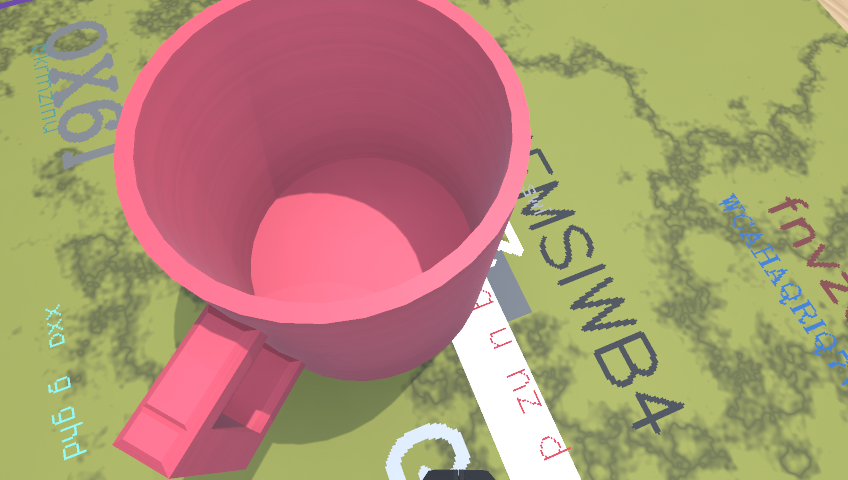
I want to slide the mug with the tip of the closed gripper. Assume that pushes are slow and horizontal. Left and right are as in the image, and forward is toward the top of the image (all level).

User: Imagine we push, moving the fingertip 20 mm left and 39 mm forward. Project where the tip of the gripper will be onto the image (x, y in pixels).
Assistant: [381, 320]

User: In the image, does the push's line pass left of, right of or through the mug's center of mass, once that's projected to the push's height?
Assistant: Through it

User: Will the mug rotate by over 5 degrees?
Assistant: No
